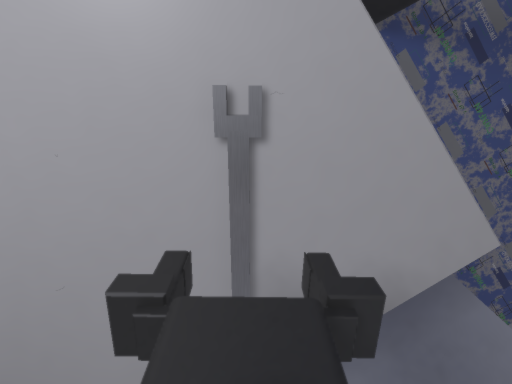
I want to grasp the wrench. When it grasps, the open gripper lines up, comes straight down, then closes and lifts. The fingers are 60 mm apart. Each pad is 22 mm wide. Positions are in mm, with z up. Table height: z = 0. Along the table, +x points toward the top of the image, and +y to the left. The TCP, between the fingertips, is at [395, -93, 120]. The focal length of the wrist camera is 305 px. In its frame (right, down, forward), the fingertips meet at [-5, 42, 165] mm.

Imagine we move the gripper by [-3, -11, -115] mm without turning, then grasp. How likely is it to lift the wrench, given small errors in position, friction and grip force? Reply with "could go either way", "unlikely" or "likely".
could go either way
